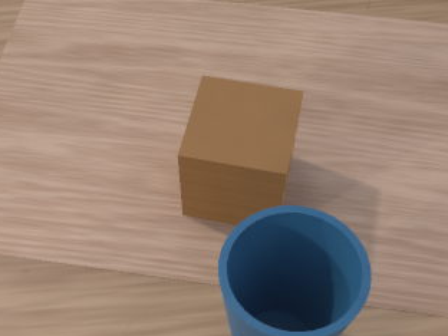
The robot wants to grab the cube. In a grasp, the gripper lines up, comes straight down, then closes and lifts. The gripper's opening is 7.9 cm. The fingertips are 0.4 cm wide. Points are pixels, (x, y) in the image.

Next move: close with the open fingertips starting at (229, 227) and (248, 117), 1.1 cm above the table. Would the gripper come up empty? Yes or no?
No
